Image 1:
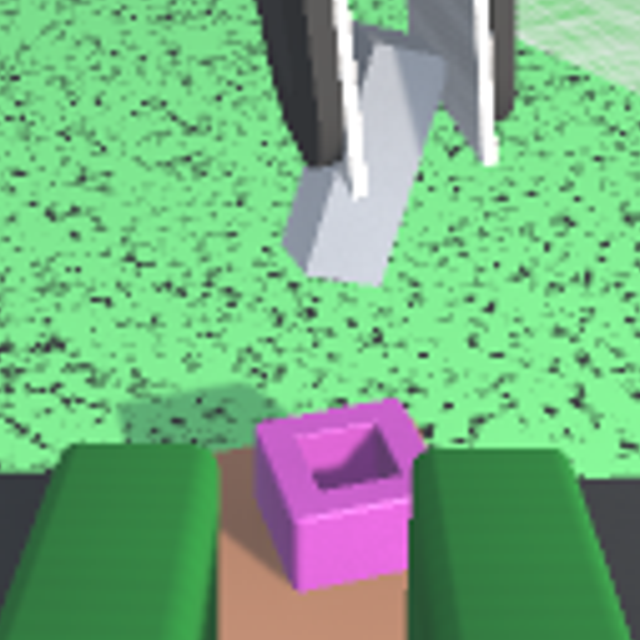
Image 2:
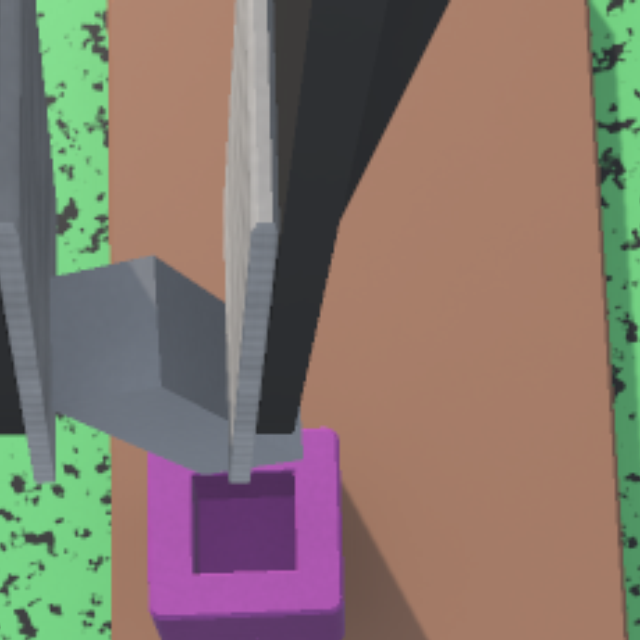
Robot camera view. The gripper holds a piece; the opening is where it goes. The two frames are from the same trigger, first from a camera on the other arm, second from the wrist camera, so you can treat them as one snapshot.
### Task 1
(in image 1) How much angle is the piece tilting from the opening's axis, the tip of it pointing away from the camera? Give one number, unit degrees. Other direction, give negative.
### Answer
-15
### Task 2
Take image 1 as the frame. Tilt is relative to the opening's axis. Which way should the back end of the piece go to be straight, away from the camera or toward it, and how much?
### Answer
Toward the camera, 15 degrees.
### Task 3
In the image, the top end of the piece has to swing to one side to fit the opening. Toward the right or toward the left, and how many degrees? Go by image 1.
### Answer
Toward the left, 16°
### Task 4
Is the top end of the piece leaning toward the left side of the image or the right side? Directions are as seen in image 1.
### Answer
Right side
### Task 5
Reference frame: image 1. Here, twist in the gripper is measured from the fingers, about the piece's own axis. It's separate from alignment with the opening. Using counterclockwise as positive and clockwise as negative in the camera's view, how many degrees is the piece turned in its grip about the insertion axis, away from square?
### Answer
+3°
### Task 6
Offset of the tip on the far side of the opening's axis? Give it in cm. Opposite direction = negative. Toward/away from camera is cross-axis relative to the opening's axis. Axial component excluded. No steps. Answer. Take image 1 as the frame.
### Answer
-0.02
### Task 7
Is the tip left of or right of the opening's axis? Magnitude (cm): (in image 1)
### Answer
left, 0.24 cm
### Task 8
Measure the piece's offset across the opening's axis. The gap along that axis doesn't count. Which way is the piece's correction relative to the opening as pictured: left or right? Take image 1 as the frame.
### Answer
Right
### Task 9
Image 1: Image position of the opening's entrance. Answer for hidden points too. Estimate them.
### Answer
(348,455)
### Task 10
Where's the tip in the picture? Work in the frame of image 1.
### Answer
(329,264)
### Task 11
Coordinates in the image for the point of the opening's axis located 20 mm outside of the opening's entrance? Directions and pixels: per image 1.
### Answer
(350,325)
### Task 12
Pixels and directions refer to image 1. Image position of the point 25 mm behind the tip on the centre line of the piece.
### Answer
(393,59)
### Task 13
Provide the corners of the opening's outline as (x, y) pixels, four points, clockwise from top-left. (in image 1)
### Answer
(296,437), (375,422), (401,474), (319,490)
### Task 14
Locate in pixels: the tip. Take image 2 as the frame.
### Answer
(249,413)
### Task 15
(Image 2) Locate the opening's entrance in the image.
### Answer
(243,522)
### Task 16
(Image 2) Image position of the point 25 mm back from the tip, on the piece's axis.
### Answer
(114,340)
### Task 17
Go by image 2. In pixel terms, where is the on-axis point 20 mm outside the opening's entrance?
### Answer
(229,447)
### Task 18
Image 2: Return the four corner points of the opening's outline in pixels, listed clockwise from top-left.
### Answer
(192,475), (294,471), (296,569), (193,573)
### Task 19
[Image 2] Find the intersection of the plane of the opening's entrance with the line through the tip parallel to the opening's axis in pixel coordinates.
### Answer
(267,525)
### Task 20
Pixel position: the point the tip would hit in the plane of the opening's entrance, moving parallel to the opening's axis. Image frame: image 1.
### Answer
(329,456)
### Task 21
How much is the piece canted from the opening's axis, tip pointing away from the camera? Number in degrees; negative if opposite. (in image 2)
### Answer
6
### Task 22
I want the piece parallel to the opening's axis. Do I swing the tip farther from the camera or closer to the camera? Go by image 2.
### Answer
closer
